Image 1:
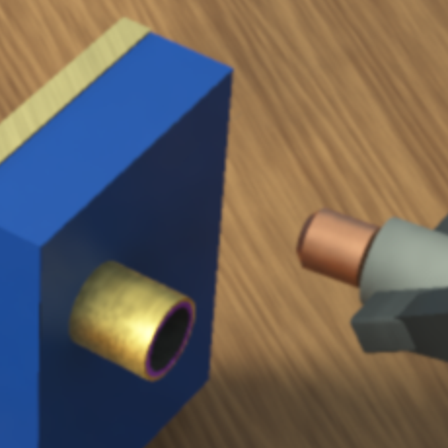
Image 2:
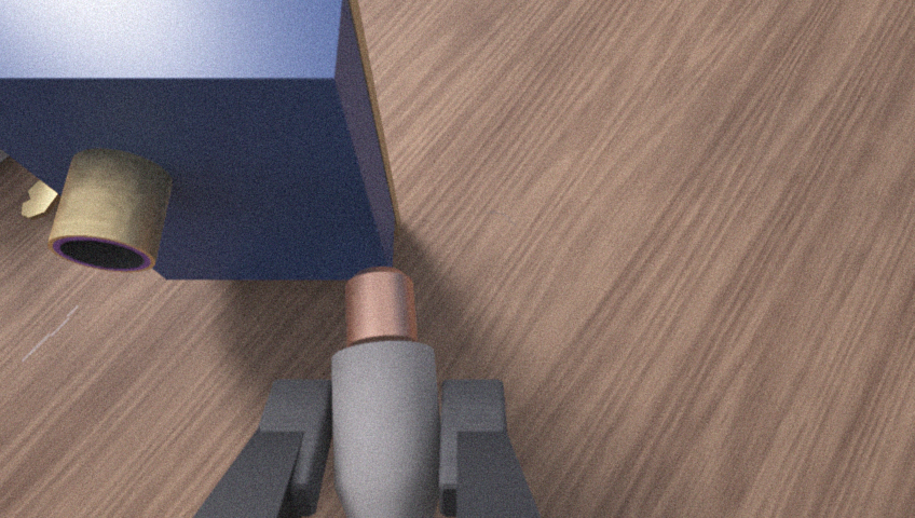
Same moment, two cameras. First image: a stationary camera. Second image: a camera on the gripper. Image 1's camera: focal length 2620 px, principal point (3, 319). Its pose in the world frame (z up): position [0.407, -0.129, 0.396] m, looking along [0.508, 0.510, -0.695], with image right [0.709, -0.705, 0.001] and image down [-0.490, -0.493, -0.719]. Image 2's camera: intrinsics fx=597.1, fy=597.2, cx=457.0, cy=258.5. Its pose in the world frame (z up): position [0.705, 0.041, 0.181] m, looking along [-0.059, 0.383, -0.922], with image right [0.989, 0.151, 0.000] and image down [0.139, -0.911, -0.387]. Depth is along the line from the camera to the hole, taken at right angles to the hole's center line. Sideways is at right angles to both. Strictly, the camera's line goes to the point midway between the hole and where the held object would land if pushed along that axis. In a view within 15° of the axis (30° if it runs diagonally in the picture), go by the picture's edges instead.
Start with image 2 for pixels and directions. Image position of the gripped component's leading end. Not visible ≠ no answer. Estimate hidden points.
(378, 276)
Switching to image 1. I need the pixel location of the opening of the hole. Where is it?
(169, 339)
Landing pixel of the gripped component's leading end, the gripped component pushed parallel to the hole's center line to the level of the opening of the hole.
(303, 233)
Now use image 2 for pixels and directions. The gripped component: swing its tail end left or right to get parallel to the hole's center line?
Left
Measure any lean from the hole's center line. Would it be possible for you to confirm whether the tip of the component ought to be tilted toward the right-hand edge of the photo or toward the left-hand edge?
It ought to be tilted toward the right-hand edge.
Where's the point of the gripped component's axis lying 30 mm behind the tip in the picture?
(389, 460)
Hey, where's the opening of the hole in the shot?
(103, 255)
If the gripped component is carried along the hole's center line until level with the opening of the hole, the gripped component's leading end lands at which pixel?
(378, 272)
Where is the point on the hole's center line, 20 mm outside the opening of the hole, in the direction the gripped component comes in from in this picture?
(71, 381)
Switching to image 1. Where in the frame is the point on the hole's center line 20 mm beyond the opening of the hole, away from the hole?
(272, 391)
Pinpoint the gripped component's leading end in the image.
(306, 235)
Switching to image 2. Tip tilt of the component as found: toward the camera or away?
As found, the tip is tilted 3° away from the camera.
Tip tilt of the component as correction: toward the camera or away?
As correction, the tip should be tilted 3° toward the camera.
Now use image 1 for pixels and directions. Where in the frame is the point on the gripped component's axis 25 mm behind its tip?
(437, 282)
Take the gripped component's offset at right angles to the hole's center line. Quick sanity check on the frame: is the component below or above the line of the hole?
Above
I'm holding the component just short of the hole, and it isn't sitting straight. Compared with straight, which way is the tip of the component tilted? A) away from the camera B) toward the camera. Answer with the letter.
B
